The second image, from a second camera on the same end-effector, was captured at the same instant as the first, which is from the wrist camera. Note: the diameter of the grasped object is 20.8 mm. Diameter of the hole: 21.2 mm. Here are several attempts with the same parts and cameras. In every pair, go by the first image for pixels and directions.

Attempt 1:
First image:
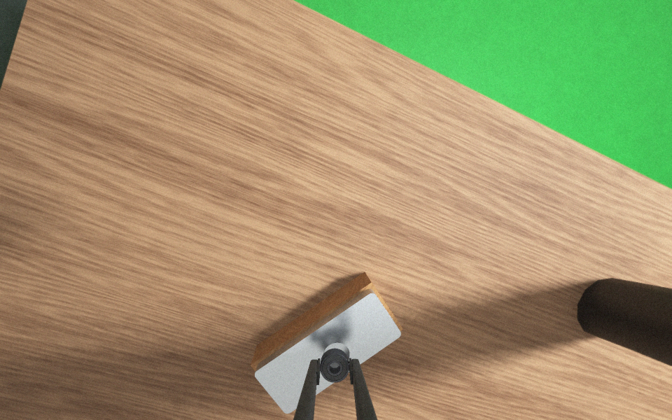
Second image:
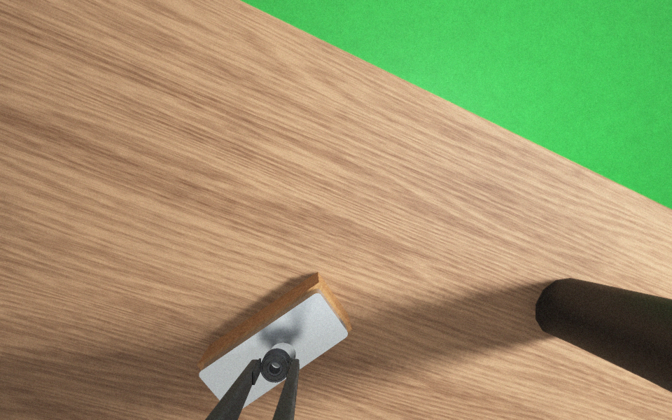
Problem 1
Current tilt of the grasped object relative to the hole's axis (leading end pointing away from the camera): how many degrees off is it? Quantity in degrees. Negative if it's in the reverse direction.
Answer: 8
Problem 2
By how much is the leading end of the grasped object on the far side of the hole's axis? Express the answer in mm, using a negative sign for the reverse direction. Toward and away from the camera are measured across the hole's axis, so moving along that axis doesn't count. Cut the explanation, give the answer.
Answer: -3.7
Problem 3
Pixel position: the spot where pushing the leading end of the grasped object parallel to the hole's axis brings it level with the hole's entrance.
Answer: [333, 351]

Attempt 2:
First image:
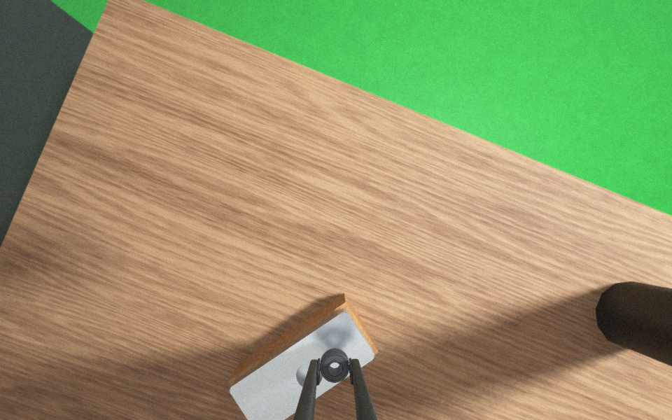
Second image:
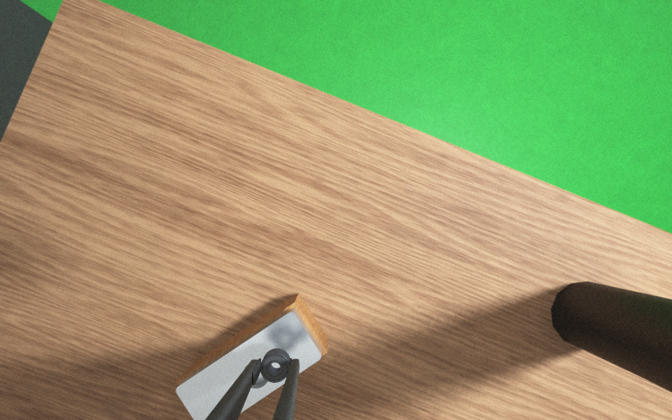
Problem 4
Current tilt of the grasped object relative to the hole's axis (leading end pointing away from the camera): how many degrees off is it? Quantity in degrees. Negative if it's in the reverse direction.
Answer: 0
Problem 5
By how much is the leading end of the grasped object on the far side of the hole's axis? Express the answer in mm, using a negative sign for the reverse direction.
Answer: -20.3
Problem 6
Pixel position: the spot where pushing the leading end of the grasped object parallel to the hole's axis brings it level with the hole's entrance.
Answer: [334, 350]
